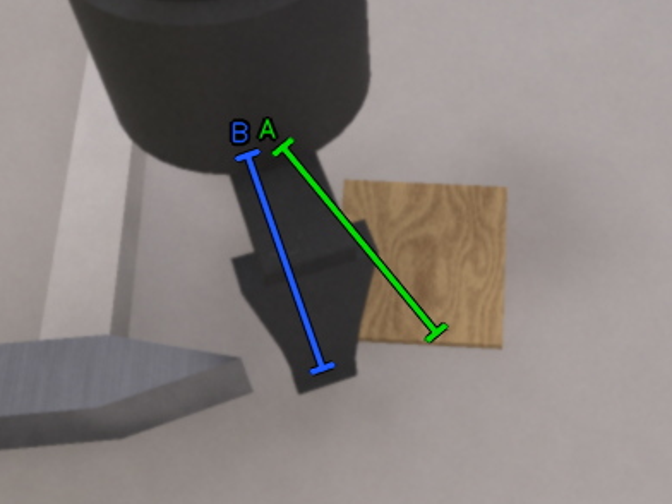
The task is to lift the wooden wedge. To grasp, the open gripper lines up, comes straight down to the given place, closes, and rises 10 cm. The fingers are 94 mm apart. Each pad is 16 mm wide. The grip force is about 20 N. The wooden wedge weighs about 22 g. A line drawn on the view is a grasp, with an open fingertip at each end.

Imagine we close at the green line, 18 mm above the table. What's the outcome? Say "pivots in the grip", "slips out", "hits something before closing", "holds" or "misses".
slips out
